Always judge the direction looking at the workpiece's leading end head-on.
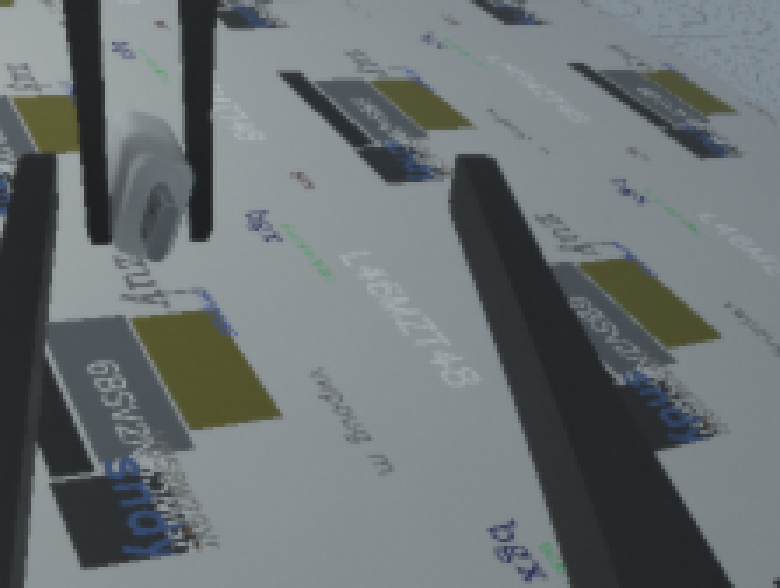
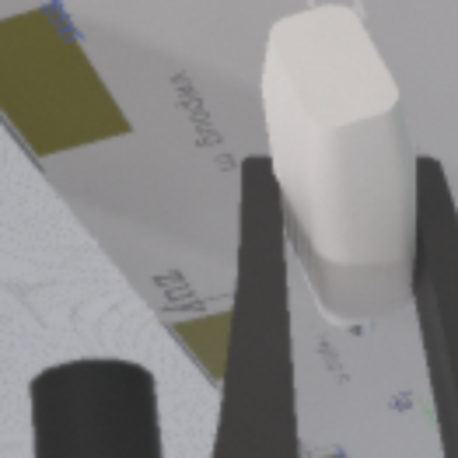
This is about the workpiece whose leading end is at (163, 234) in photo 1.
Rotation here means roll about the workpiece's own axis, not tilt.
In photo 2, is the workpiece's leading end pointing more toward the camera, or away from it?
Away
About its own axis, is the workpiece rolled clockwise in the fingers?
Yes
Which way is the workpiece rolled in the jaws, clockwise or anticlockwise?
Clockwise
